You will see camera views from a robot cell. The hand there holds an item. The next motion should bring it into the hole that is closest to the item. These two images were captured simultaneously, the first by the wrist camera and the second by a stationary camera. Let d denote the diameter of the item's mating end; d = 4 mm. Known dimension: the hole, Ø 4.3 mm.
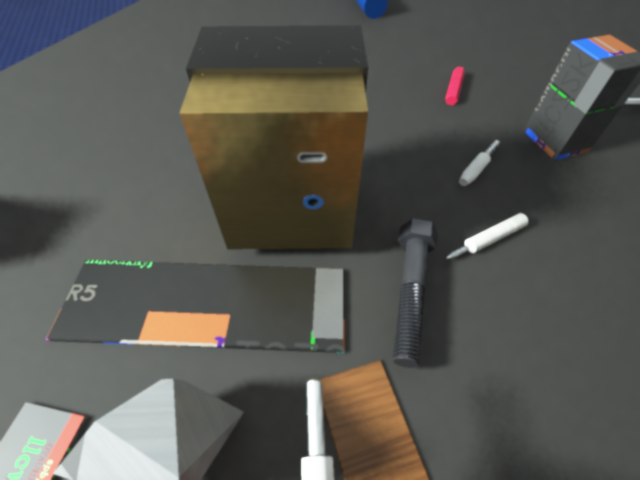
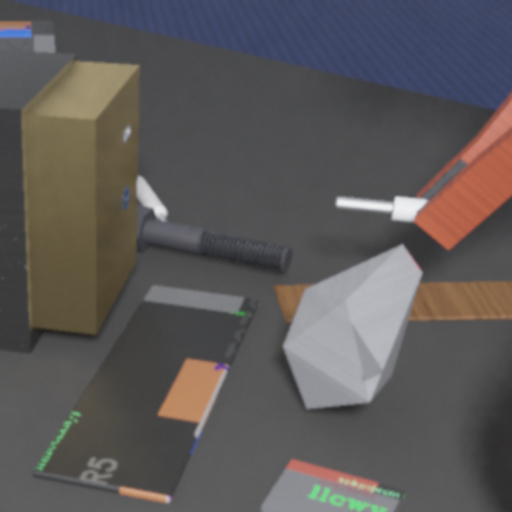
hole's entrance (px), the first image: (313, 202)
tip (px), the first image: (314, 380)
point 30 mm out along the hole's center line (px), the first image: (313, 267)
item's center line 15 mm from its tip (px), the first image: (316, 444)
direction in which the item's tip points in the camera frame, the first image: [-0.05, -0.82, 0.57]
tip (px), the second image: (335, 202)
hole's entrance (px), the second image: (126, 198)
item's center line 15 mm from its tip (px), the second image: (384, 207)
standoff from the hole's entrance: 69.0 mm
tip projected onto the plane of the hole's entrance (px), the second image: (126, 184)
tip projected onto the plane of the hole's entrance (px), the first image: (313, 193)

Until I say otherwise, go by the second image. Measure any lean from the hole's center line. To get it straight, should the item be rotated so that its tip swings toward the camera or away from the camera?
Away from the camera

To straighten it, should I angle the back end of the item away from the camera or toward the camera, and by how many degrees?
Toward the camera, 2.4 degrees

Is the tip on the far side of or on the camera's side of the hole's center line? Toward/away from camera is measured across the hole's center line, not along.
camera's side

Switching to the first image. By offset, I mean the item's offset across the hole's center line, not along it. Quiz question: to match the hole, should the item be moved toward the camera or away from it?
Away from it

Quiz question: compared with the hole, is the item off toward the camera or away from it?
Toward it

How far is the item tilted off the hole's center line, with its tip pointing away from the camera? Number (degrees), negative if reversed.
-1.5
